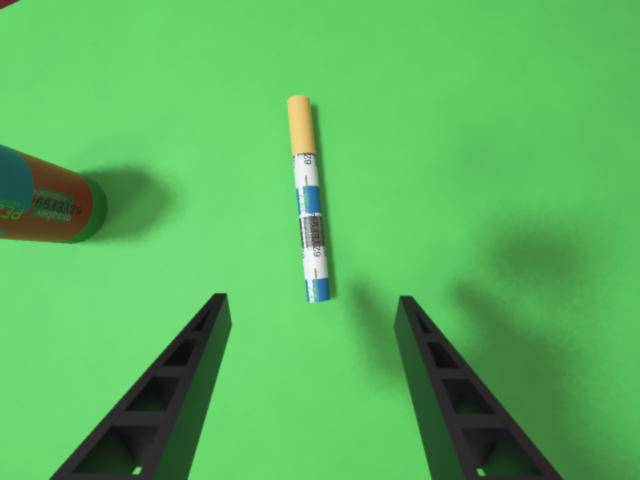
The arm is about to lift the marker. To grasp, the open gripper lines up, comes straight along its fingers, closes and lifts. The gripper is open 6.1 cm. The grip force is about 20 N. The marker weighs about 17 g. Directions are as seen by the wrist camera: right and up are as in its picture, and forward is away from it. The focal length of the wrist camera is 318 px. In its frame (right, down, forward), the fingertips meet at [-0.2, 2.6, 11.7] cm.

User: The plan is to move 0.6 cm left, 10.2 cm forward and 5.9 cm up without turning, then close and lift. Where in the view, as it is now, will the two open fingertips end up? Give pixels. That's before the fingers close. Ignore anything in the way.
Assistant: [262, 191] and [351, 192]

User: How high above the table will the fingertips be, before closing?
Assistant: 1.1 cm

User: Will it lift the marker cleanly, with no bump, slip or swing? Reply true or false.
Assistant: true

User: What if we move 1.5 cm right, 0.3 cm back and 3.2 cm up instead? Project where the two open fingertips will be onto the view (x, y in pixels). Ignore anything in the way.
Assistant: [269, 220] and [440, 223]

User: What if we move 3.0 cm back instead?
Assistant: [198, 334] and [422, 336]

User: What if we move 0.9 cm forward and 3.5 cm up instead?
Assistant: [236, 216] and [390, 219]

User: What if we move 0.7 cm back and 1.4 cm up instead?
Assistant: [224, 273] and [400, 276]

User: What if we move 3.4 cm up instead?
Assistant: [229, 217] and [396, 220]

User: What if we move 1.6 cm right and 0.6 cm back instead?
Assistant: [272, 313] and [447, 315]

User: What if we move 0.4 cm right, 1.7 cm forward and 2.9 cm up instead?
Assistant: [251, 231] and [396, 234]

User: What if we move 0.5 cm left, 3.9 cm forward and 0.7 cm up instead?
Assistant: [241, 277] and [366, 279]
